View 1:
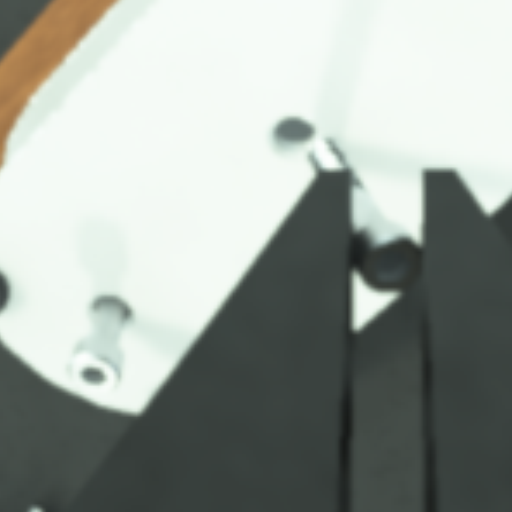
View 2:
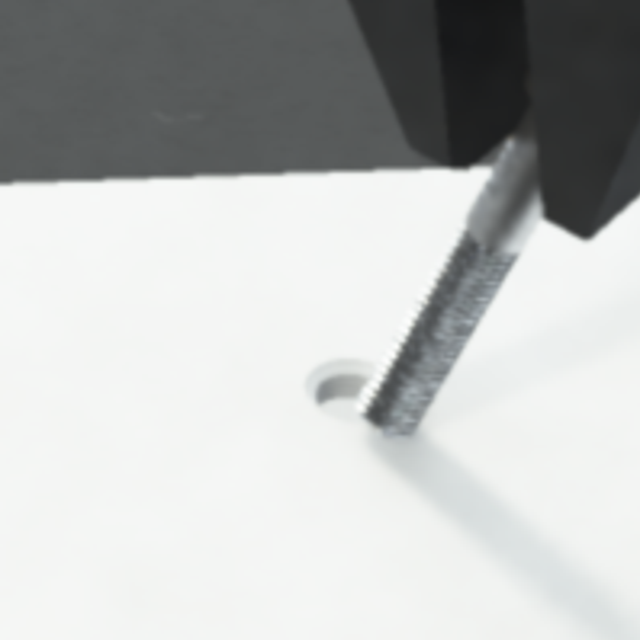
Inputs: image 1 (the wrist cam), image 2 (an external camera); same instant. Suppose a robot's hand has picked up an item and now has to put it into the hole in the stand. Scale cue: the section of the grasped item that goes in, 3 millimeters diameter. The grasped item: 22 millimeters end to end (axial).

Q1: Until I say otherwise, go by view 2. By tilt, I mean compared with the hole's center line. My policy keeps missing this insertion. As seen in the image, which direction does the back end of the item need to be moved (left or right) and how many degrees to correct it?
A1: Left, 19 degrees

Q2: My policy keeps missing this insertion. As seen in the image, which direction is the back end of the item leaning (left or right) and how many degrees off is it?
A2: Right, 19 degrees

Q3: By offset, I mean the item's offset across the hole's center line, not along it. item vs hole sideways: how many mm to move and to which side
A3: 1 mm, left

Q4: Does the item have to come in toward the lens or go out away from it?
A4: out

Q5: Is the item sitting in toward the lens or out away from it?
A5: in

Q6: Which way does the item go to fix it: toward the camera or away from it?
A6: Away from the camera, 2 mm.
